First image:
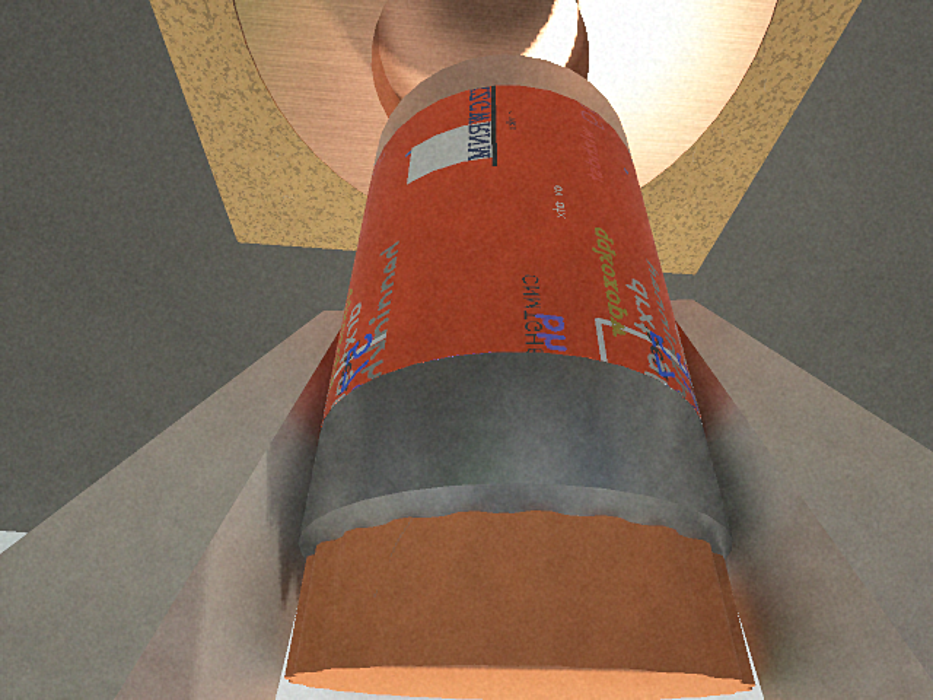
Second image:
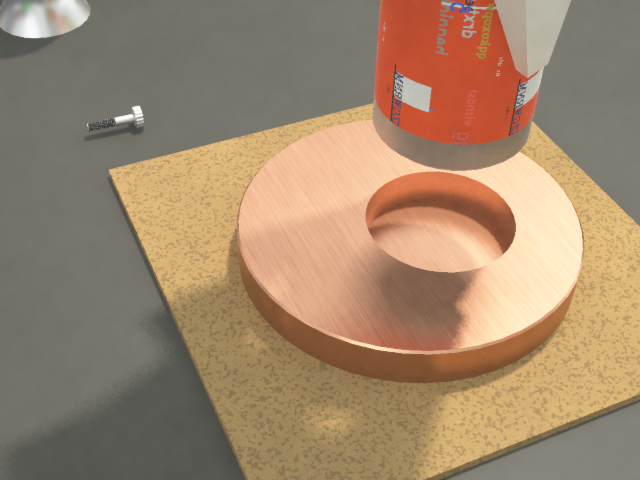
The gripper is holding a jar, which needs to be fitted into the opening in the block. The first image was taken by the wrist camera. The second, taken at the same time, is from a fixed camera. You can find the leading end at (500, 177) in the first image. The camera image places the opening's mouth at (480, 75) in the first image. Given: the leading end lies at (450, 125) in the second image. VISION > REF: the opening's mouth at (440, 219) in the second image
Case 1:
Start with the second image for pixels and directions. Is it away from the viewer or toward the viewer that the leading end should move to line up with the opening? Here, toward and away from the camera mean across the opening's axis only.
toward
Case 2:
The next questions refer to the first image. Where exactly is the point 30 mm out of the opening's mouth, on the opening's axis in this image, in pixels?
(479, 144)
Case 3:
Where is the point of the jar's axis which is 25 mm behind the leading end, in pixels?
(502, 259)
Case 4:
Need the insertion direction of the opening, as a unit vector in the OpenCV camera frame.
[0.02, -0.81, 0.58]
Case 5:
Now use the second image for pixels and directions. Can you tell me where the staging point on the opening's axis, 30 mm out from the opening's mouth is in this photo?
(449, 154)
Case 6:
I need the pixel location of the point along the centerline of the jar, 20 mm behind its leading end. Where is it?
(456, 76)
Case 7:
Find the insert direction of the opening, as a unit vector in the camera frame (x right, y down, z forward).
[-0.02, 0.73, 0.69]
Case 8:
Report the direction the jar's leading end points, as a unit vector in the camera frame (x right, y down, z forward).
[-0.02, 0.73, 0.69]
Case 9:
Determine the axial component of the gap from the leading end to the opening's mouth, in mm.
39 mm
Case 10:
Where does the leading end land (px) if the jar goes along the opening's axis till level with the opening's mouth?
(438, 209)
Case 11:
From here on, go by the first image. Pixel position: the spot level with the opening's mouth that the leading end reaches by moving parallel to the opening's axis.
(498, 84)
